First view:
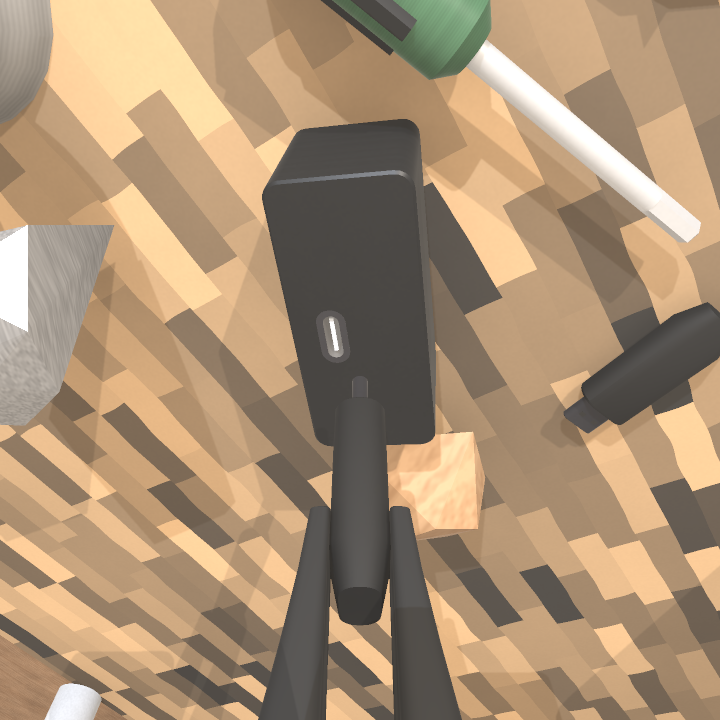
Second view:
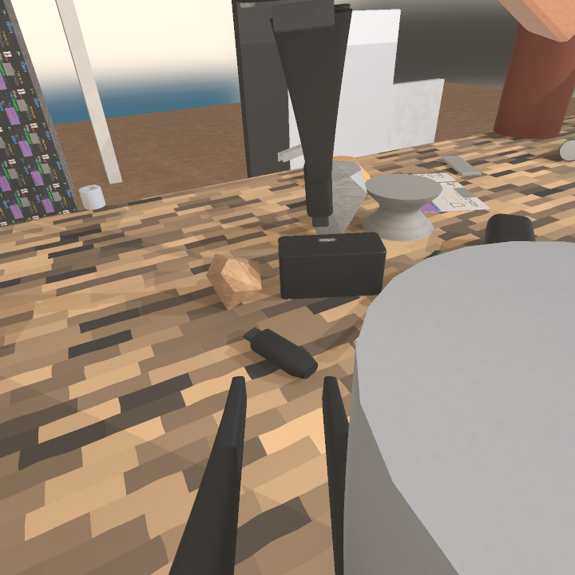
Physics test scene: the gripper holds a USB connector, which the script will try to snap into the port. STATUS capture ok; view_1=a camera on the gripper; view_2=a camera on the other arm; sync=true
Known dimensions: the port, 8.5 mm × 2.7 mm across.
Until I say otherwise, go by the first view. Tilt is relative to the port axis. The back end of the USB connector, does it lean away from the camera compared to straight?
Yes
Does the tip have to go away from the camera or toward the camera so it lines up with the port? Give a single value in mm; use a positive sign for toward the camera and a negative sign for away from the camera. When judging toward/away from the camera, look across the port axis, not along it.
+3
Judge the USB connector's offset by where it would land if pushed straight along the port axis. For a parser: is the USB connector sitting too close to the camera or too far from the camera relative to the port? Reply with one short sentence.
It is too far from the camera.
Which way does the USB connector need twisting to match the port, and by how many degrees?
Counterclockwise, 7°
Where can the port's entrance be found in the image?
[333, 337]
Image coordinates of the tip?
[360, 394]
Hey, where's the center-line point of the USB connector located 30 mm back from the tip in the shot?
[360, 555]
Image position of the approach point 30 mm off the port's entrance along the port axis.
[304, 461]
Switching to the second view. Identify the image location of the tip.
[320, 225]
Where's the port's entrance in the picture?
[327, 239]
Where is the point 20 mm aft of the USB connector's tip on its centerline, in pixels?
[318, 188]
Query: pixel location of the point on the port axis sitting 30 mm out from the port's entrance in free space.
[328, 184]
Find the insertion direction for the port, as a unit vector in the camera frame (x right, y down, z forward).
[0.04, 0.83, 0.56]
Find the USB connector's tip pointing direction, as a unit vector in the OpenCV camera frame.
[0.10, 0.77, 0.63]
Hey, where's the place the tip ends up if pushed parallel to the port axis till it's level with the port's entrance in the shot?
[320, 244]
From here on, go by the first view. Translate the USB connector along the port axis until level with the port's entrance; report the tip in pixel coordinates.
[366, 355]
